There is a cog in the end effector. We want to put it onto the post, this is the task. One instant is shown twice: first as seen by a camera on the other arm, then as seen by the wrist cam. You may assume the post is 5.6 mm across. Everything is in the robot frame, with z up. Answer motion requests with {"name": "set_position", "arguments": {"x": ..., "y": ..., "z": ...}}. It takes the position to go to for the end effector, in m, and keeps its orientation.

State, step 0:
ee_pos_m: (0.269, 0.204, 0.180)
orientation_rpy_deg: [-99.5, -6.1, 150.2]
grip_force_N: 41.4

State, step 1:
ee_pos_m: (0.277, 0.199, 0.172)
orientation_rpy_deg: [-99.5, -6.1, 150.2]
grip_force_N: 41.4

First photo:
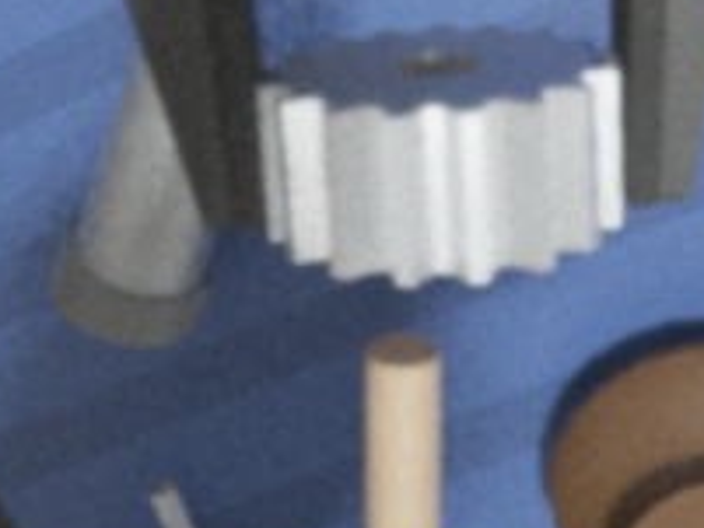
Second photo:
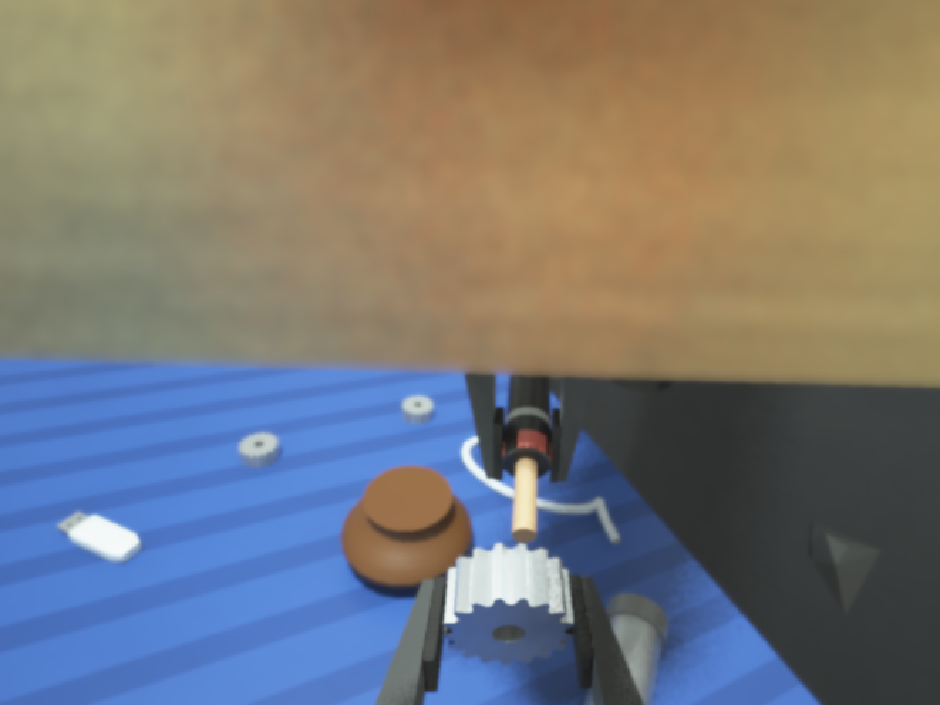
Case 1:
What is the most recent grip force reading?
41.4 N
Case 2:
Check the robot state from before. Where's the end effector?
(0.277, 0.199, 0.172)
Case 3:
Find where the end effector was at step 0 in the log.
(0.269, 0.204, 0.180)
